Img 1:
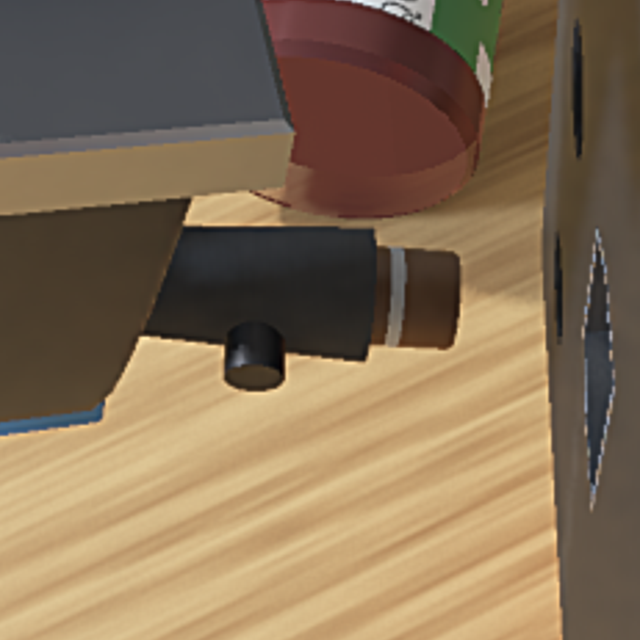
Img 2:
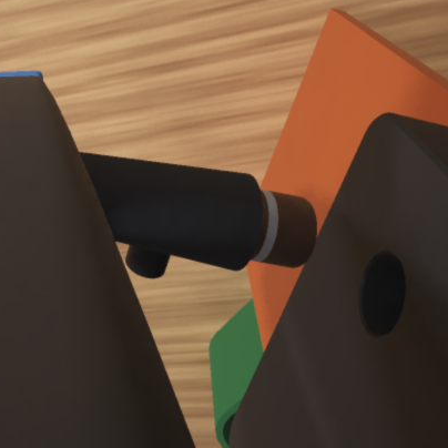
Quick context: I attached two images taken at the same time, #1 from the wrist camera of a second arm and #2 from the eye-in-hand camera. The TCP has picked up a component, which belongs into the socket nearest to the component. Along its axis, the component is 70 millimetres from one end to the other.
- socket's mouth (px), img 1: (558, 288)
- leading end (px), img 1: (453, 300)
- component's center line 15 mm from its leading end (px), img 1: (319, 292)
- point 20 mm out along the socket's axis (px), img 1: (372, 292)
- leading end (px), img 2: (298, 232)
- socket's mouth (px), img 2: (380, 293)
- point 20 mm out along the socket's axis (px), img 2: (242, 255)
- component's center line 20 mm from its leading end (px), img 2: (174, 209)
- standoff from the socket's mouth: 11.3 mm
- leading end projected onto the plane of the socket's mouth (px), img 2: (371, 252)
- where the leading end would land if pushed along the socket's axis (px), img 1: (554, 298)

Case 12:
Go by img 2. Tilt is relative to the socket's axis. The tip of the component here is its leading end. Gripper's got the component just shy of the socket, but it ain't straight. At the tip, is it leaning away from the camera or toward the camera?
Away

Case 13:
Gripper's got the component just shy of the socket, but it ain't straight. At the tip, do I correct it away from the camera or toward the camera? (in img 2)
Toward

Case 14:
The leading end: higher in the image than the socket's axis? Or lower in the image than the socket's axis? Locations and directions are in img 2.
higher

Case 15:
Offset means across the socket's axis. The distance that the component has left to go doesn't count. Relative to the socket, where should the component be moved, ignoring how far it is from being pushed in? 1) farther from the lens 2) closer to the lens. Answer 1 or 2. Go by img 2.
2

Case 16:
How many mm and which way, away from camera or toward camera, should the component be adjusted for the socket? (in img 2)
4.6 mm toward the camera.

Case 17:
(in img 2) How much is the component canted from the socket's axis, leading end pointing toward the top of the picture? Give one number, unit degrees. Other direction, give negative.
4

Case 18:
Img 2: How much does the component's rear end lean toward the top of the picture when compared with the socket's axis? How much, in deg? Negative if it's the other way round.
-4
